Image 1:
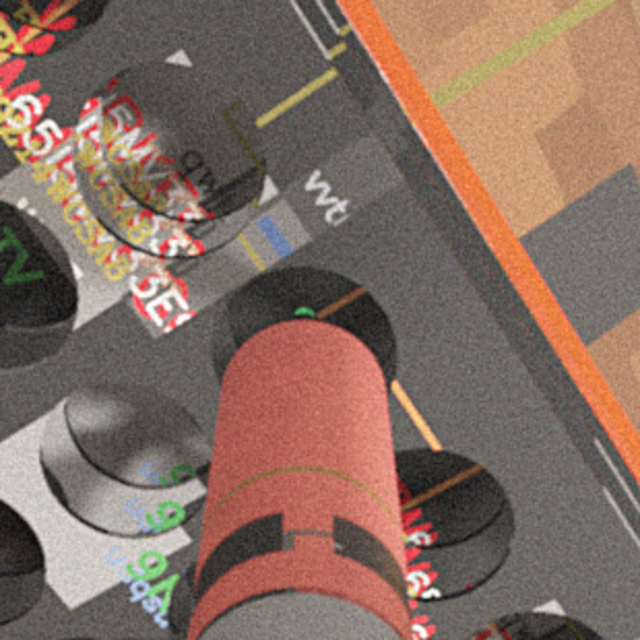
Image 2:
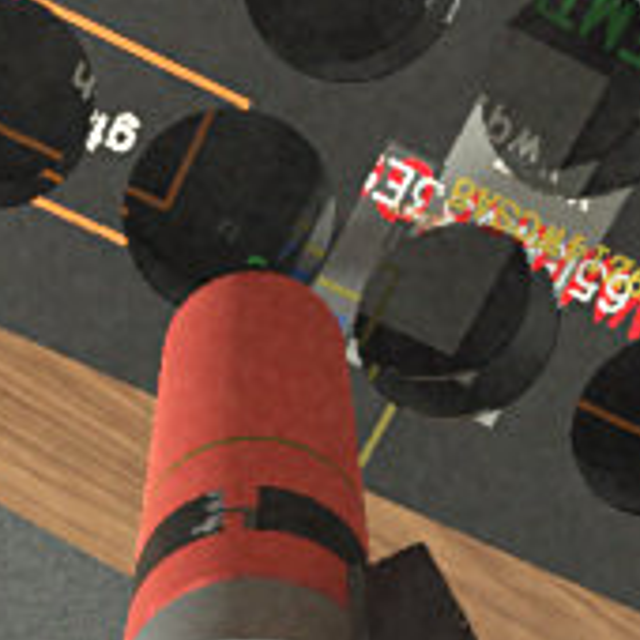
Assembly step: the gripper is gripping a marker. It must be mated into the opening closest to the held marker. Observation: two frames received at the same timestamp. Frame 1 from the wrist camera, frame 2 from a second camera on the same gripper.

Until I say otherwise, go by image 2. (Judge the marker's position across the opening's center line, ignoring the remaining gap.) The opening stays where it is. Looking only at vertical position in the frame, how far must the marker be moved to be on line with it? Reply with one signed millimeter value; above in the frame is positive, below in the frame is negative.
+5 mm
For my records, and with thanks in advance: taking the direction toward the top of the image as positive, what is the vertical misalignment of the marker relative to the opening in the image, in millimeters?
-5 mm
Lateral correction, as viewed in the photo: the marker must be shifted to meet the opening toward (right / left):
Left
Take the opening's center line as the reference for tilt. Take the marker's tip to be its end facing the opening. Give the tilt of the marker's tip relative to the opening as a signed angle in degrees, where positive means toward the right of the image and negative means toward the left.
+4°
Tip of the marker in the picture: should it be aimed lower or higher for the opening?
lower
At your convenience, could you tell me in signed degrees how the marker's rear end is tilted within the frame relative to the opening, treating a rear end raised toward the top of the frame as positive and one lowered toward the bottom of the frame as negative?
-4°
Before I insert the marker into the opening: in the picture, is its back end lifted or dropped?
Dropped
